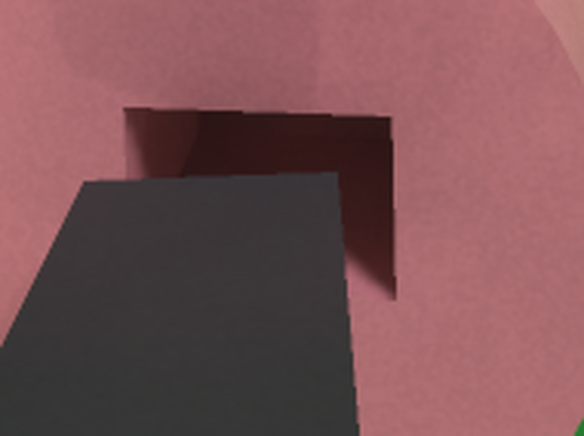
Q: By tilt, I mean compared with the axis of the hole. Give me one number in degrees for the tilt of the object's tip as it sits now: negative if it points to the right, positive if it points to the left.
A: +4°
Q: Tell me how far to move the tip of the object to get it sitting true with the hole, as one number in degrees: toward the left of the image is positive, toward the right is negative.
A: -4°
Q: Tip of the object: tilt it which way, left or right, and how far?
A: 4° to the right
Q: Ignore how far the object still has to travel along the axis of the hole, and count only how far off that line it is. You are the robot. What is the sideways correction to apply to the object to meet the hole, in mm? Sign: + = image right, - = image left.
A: +2.5 mm
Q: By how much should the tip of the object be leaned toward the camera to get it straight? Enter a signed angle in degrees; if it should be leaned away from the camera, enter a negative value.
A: 16°
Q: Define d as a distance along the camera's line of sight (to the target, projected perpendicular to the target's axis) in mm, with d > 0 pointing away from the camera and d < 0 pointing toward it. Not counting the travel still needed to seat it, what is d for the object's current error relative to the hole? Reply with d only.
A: 2.0
